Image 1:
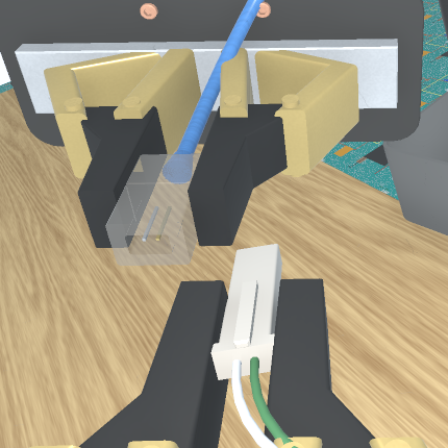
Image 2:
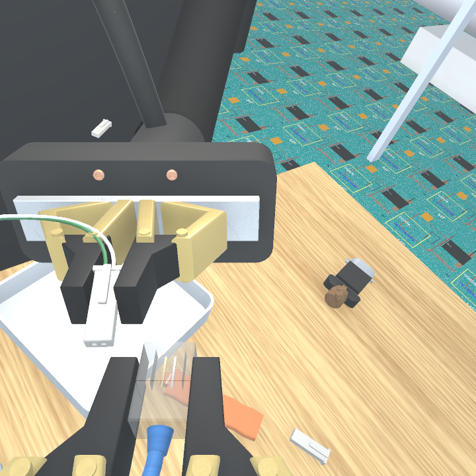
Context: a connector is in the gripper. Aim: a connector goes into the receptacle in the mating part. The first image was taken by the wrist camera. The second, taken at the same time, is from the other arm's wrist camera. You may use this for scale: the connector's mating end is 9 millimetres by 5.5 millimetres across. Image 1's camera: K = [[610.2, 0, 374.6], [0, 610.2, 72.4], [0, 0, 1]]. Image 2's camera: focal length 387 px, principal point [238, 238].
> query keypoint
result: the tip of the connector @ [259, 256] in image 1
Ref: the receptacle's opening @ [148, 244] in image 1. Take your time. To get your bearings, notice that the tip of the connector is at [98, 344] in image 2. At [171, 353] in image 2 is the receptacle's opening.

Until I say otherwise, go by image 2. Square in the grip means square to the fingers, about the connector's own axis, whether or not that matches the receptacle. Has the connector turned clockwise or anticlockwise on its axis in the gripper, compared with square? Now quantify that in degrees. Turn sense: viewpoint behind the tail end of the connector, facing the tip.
6° anticlockwise
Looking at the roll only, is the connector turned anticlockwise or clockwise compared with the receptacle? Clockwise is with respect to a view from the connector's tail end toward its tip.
Anticlockwise
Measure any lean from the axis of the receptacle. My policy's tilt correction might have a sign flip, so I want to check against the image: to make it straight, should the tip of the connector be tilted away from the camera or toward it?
The tip should be tilted toward the camera.
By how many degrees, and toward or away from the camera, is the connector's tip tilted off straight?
10 degrees, away from the camera.
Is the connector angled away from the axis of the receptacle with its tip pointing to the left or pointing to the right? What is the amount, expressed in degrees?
8° right
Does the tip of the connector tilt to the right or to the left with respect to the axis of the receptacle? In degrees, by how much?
8° right
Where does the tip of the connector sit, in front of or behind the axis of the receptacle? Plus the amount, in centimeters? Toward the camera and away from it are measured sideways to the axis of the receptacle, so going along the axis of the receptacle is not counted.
0.75 cm behind
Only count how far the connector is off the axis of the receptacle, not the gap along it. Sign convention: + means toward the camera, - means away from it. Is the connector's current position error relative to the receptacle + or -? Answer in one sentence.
The error is -.
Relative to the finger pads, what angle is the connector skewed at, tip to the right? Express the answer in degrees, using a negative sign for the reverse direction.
4
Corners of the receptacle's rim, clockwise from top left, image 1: [124, 235], [167, 234], [172, 253], [129, 254]
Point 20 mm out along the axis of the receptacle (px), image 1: [117, 324]
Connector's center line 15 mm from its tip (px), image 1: [253, 304]
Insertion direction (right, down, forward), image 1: [-0.02, -0.51, 0.86]
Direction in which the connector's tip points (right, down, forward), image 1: [-0.10, -0.33, 0.94]
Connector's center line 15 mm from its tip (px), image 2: [104, 303]
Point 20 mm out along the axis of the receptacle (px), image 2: [178, 303]
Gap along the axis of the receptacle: 0.36 cm
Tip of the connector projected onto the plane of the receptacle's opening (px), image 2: [95, 353]
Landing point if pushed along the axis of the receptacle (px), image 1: [261, 244]
